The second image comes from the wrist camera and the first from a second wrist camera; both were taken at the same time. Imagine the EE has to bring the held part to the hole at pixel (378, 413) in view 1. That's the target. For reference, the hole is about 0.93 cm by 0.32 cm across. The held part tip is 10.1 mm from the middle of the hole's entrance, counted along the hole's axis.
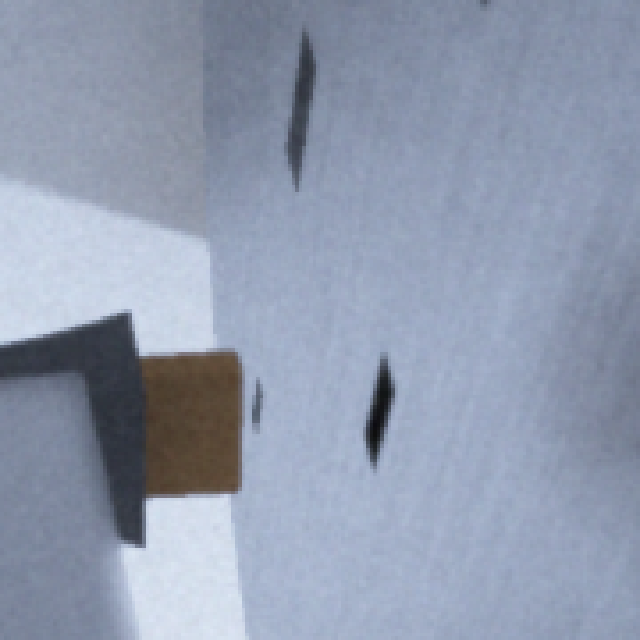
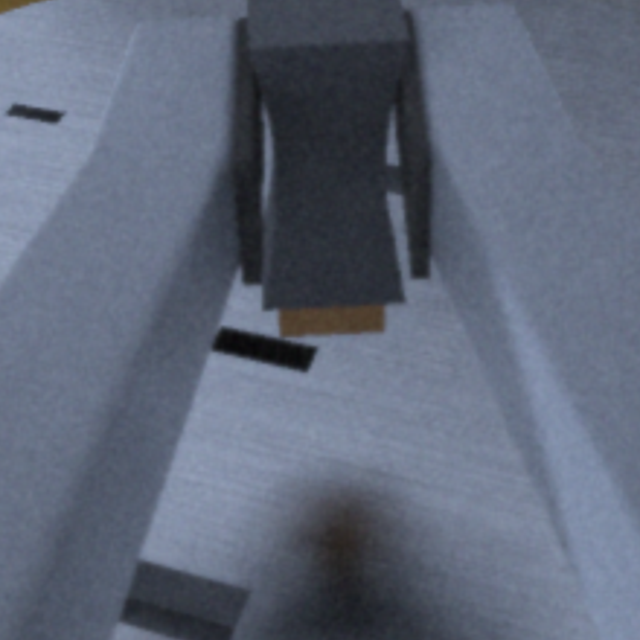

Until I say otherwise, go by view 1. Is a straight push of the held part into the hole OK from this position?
Not yet. Roll the held part 22° clockwise, as seen from its rear end. Shift the held part 10.0 mm away from the viewer. Then slide it straight in.

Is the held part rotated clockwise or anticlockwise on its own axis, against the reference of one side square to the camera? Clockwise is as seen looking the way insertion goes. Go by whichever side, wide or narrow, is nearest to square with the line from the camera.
clockwise
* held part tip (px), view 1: (239,422)
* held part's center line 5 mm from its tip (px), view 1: (151,427)
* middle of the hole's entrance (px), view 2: (263,348)
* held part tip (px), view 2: (331,325)
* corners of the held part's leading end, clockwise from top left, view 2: (280,318), (380,313), (383,332), (281,337)
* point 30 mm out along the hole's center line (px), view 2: (242,65)
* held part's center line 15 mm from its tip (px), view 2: (328,172)
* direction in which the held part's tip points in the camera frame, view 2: [0.04, 0.85, 0.52]
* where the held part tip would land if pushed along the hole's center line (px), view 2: (335,414)
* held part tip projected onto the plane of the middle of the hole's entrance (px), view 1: (419,407)
